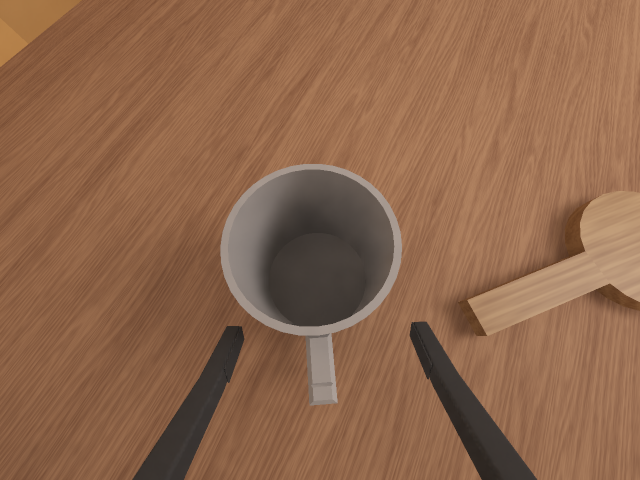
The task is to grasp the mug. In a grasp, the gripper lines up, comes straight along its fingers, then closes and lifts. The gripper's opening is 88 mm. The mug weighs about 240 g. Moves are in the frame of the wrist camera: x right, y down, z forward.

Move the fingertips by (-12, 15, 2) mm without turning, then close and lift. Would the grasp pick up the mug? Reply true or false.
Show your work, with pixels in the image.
Open fingertips: (222, 358) and (387, 355)
Their height above the table: 55 mm
Way in: clear.
The fingers overlap it by 28 mm from their tips.
Width at the pads: 11 mm
Once gripped, the pads press on it head-on.
Weight: about 240 g
Center of mass: (316, 276)
The pads can hold that.
Answer: true

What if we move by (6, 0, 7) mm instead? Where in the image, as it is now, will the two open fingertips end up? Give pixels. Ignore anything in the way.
(257, 327) and (415, 324)

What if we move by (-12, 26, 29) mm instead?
(237, 356) and (375, 353)
